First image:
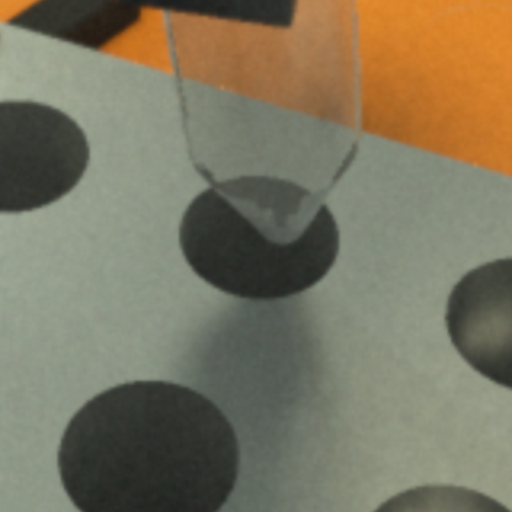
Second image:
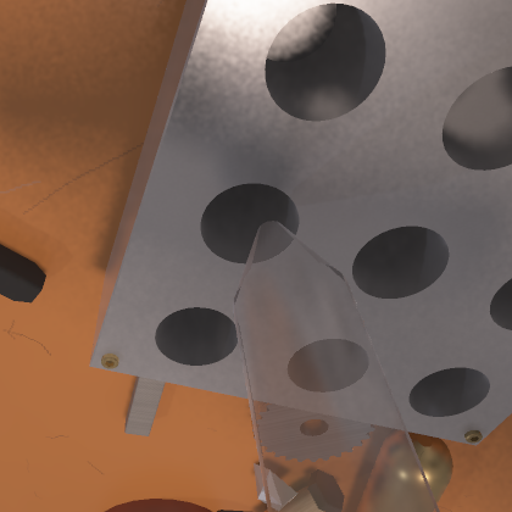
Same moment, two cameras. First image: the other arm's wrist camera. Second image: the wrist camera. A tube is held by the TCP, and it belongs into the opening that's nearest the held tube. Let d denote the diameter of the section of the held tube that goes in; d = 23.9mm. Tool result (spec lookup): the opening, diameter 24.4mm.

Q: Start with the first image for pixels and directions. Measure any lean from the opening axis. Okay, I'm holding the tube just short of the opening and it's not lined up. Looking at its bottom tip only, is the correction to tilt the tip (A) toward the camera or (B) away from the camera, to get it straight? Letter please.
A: A
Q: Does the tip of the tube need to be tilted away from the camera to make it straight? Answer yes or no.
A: no
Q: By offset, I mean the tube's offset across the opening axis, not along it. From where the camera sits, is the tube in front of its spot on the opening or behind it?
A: in front
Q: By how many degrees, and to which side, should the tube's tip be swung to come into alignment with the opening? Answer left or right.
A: 7 degrees, left
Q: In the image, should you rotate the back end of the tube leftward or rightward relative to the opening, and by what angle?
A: Rightward, 7°
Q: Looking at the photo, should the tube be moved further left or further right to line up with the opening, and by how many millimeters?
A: Further left, 3.5 mm
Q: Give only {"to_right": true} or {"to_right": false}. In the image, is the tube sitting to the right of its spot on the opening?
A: {"to_right": true}
